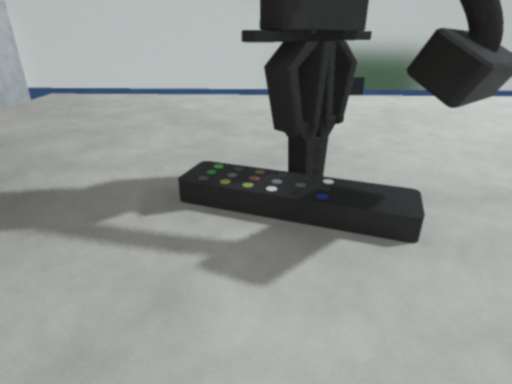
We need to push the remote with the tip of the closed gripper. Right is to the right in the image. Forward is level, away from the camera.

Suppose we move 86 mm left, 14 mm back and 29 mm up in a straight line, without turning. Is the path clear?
No.
